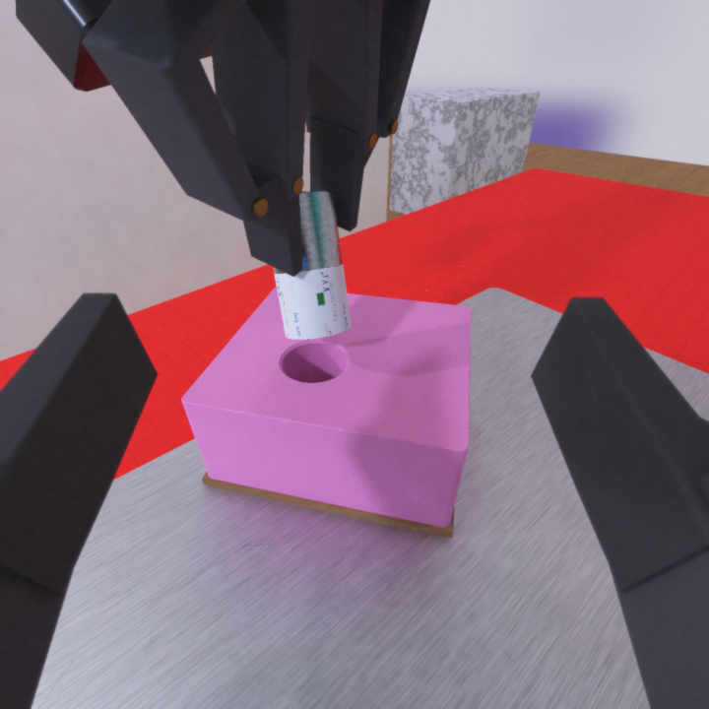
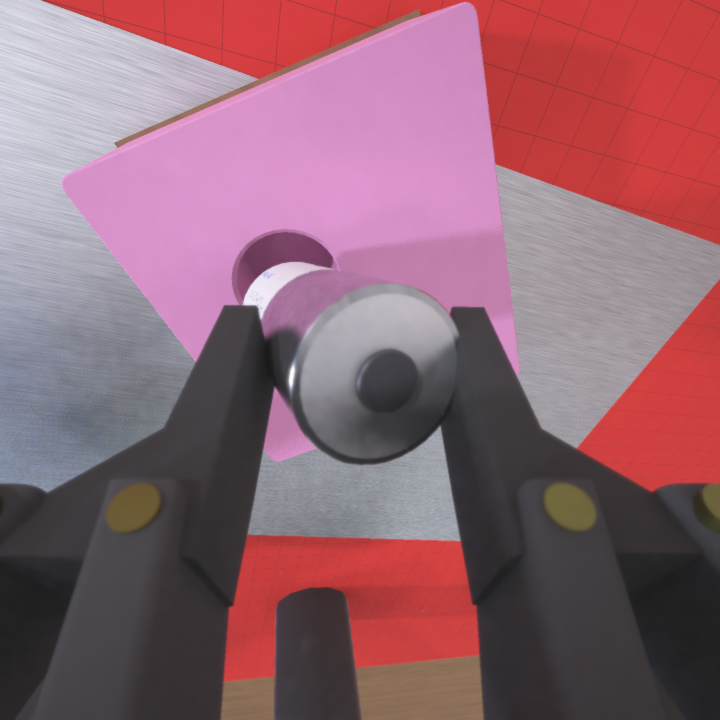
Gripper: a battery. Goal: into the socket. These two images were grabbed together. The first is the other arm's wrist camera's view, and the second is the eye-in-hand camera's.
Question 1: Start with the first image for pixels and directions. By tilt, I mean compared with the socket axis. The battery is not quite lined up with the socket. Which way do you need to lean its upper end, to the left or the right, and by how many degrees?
To the right, 4.6°
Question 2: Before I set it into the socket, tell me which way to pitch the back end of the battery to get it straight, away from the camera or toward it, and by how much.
Toward the camera by 22.4°
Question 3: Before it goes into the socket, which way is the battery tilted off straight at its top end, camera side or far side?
Far side
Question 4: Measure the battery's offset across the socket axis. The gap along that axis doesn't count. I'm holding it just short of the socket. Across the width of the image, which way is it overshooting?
To the right.
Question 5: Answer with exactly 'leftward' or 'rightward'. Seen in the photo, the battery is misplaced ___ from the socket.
rightward
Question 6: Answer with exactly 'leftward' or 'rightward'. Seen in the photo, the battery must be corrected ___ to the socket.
leftward
